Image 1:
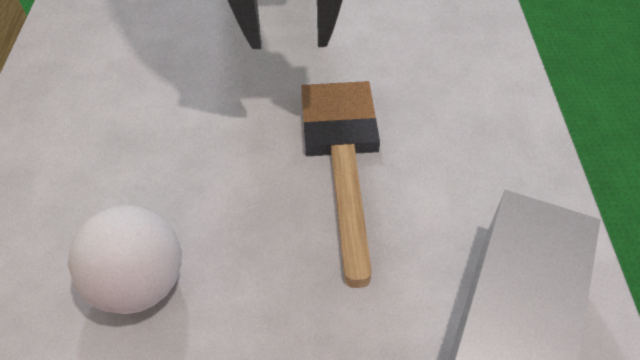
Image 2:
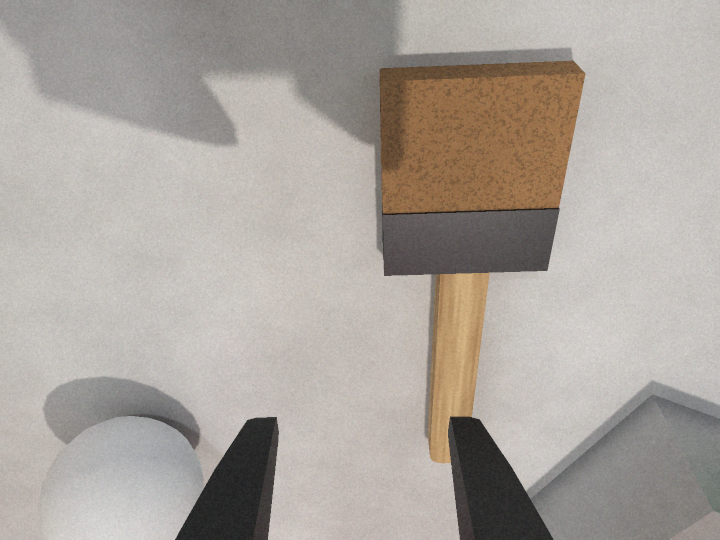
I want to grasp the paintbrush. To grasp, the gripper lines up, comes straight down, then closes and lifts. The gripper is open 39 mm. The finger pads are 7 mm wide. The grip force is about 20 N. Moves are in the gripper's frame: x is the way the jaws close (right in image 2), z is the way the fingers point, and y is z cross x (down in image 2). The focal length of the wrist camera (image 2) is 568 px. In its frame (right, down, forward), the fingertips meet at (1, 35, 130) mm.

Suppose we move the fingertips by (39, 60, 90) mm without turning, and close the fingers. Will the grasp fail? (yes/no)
no

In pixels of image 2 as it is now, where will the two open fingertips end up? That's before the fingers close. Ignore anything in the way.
(409, 338) and (502, 338)

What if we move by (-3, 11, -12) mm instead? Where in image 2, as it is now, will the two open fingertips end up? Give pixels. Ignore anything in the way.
(263, 497) and (438, 496)

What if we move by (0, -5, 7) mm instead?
(279, 387) and (447, 386)

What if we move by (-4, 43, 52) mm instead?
(294, 378) and (406, 378)

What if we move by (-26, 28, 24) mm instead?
(206, 416) and (340, 416)
